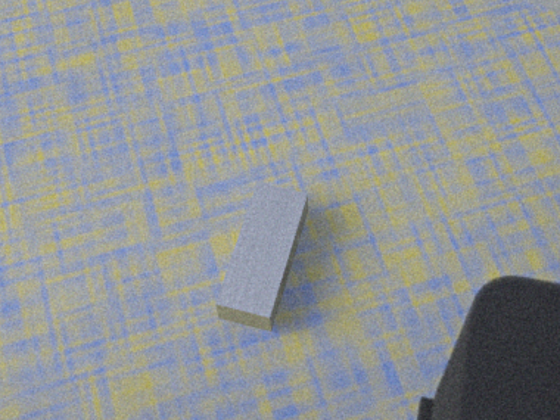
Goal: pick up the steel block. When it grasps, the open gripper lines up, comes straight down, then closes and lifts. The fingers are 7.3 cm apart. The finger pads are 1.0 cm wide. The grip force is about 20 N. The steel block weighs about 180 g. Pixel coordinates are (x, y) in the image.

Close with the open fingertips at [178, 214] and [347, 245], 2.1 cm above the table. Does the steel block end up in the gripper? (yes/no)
no
